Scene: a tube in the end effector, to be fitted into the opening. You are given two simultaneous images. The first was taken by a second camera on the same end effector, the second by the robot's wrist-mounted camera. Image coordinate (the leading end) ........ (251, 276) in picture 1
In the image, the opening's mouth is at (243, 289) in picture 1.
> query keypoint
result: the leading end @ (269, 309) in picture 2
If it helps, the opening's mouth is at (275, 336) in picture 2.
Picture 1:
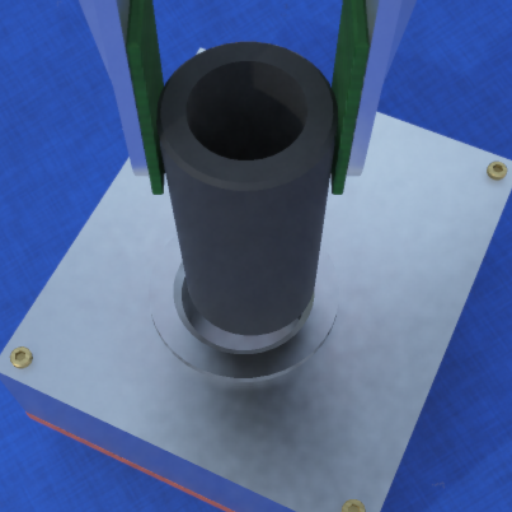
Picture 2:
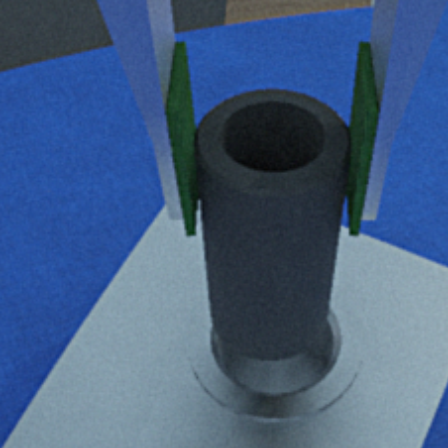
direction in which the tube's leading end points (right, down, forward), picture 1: [0.02, 0.38, 0.93]
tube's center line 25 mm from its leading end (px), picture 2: (270, 250)
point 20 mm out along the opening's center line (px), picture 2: (276, 297)
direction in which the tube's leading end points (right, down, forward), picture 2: [-0.02, 0.48, 0.88]
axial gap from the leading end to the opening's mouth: 10.7 mm
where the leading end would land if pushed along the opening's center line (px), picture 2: (269, 330)
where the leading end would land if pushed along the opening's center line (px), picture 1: (251, 296)
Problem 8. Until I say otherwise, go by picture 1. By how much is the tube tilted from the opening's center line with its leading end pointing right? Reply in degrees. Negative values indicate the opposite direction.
+0.5
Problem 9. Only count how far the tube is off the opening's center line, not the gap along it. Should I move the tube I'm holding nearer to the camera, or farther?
I should move it farther.
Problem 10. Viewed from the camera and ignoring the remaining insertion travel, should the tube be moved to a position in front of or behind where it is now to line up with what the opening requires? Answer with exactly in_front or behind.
behind
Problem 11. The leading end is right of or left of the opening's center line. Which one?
right
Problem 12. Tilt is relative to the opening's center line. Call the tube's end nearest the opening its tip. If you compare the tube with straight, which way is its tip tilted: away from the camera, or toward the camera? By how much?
Away from the camera, 1.8 degrees
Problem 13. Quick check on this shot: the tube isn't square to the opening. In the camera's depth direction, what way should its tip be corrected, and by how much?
Toward the camera, 1.8°
